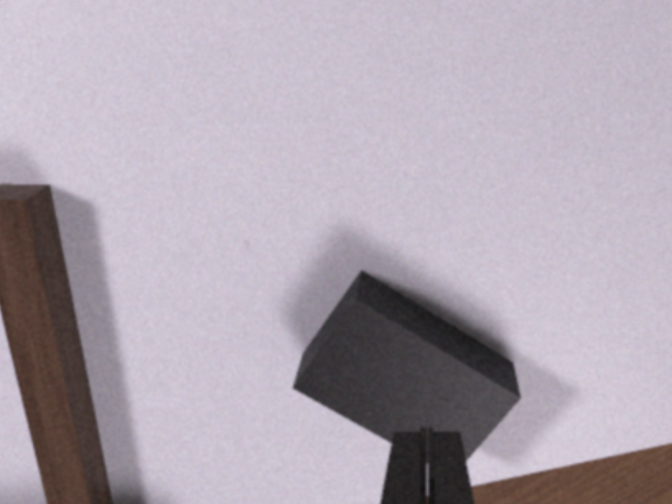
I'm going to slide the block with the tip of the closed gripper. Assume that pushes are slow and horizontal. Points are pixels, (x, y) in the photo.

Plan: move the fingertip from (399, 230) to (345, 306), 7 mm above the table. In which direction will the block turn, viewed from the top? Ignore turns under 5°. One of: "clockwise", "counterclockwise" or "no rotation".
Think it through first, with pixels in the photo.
In the photo, it goes mostly down.
The center of mass is at (407, 374). Projected to the push's height, it's at (407, 365).
The push's line passes left of the center of mass.
Pushing down, left of the center of mass, turns it counterclockwise.
Answer: counterclockwise
